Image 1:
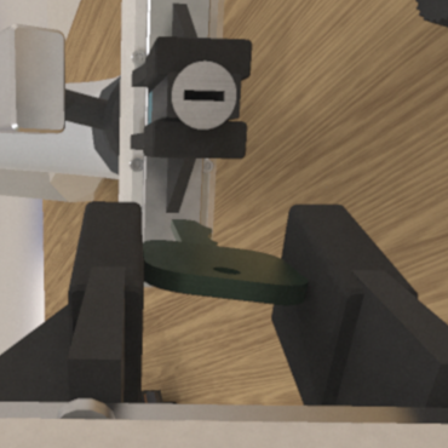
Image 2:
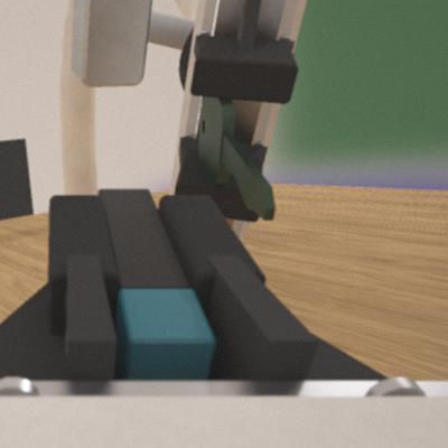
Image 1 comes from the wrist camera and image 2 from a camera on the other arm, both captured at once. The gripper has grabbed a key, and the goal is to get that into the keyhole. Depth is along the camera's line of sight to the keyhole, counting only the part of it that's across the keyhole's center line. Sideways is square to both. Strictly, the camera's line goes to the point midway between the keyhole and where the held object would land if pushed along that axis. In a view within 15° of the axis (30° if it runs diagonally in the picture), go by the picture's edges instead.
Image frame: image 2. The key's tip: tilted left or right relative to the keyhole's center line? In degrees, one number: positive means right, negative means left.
-3

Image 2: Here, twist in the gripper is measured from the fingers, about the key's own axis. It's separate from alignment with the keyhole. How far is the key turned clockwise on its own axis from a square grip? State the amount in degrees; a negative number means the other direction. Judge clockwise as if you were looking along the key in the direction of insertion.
6

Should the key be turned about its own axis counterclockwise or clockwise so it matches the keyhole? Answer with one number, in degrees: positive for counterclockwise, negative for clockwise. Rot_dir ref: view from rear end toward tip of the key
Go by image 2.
6

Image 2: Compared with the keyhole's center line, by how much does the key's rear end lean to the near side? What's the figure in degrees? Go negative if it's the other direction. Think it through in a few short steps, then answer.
Tip at (269, 214)
50 mm back along its center line: (210, 128)
If it were straight, that would be at (203, 139)
The difference has a component of 7.0 px to the near side
At about 3.28 px/mm, that's 7.0 / 3.28 = 2.1 mm
Its rear end leans asin(2.1 / 50) = 2° that way, so its tip points to the far side
Answer: 2
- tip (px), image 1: (188, 223)
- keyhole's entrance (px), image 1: (204, 95)
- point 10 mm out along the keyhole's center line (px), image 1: (213, 90)
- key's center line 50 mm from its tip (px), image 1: (223, 277)
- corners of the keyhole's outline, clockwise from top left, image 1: (183, 89), (224, 90), (224, 101), (183, 100)
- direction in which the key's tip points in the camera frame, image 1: [0.00, -0.22, 0.98]
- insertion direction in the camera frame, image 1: [-0.06, -0.19, 0.98]
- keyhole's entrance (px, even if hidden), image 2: (121, 228)
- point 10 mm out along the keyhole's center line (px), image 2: (115, 207)
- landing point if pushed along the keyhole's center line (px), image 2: (271, 216)
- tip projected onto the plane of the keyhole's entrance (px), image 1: (187, 223)

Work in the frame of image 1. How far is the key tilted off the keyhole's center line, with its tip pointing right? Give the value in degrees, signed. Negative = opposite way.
4

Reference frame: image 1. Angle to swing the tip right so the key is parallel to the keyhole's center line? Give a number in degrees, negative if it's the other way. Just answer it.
-4
